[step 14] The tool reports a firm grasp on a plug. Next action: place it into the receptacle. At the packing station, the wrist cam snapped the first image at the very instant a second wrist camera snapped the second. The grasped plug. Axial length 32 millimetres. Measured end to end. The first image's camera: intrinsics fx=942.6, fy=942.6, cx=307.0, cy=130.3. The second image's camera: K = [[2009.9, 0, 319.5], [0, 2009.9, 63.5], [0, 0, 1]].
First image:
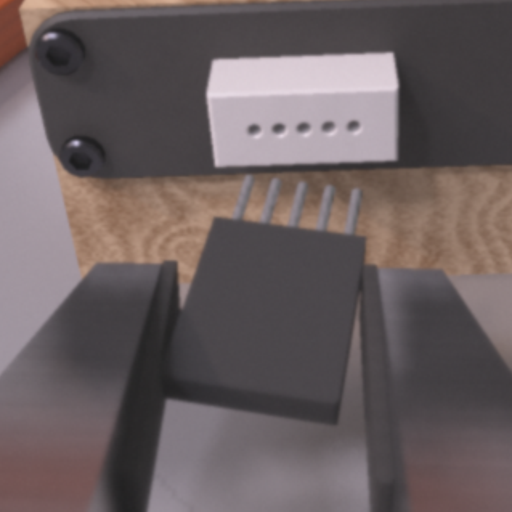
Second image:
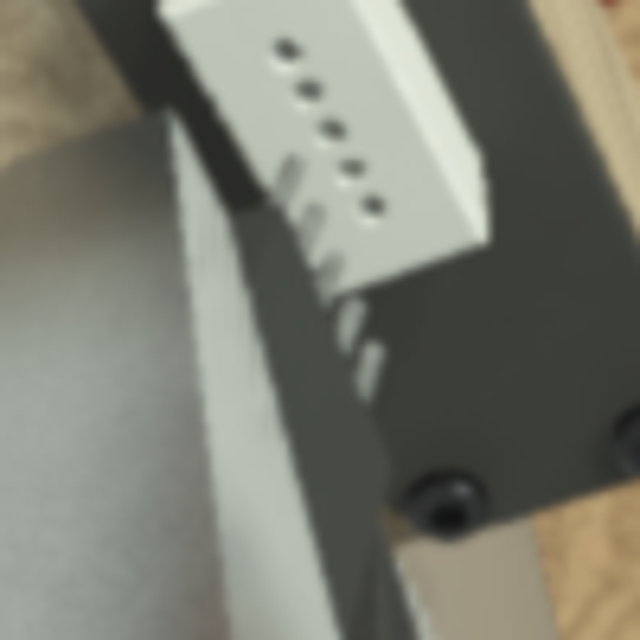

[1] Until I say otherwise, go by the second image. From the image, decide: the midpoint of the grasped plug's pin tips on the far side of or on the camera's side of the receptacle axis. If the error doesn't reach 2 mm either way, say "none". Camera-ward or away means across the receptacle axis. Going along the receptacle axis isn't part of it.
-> none
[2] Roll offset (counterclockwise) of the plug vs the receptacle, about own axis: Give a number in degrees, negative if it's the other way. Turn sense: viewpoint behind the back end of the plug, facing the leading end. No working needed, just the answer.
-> -4
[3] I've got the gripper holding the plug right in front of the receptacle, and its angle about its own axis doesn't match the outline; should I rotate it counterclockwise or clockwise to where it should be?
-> Rotate it 4° counterclockwise.
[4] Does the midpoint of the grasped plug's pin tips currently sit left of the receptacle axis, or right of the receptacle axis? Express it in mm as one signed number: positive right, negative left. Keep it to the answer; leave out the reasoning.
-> 0
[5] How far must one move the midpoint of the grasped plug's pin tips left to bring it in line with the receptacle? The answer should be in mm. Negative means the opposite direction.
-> 0
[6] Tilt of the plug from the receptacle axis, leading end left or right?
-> Right
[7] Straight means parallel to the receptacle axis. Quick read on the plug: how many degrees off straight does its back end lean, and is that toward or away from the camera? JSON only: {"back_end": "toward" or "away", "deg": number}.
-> {"back_end": "toward", "deg": 6}
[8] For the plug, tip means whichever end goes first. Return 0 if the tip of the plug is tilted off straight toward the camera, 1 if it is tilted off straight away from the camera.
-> 1
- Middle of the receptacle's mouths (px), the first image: (304, 129)
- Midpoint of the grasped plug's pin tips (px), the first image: (303, 185)
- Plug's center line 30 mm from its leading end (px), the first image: (253, 382)
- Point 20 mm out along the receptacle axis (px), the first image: (302, 216)
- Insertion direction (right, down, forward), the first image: [0.01, -0.54, 0.84]
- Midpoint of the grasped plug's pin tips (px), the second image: (334, 260)
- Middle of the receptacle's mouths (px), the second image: (330, 133)
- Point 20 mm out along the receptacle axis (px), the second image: (329, 325)
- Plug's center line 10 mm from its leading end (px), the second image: (301, 351)
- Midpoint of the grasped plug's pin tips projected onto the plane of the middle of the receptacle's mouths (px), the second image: (333, 132)
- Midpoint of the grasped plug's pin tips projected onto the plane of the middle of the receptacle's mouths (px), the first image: (304, 127)
